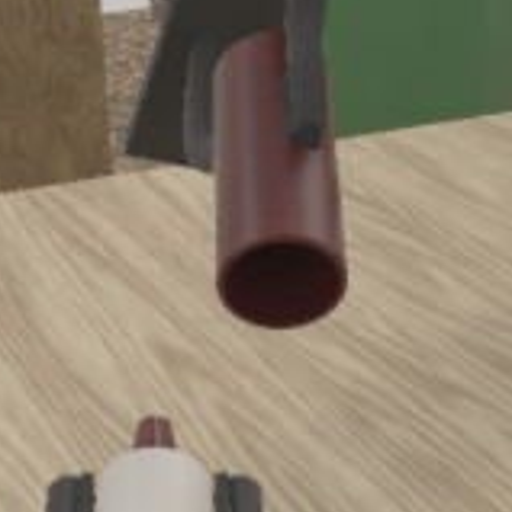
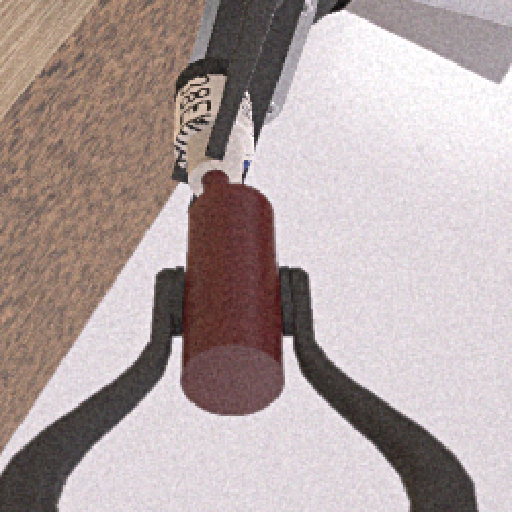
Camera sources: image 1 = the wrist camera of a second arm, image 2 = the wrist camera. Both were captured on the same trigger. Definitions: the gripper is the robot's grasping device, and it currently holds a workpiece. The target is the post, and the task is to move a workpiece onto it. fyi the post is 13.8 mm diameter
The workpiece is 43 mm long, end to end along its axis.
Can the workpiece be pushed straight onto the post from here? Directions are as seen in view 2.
No. Shift the workpiece 3 mm left and 16 mm away from the camera. Then push it straight on.
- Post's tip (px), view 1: x=154, y=426
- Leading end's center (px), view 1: x=282, y=285
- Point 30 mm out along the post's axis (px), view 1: x=154, y=248
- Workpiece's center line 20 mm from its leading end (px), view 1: x=276, y=184
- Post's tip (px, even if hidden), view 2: x=216, y=202
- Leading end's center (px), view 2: x=231, y=217
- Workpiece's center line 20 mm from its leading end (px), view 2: x=232, y=285
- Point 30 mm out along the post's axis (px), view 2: x=218, y=295
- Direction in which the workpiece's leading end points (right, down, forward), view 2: [0.00, -0.64, 0.77]
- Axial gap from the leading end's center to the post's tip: 25 mm
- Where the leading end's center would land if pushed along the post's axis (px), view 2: x=228, y=144
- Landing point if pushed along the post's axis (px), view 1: x=293, y=434
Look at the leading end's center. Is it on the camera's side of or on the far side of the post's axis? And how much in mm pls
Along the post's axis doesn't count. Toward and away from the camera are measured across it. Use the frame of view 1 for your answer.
2 mm to the far side
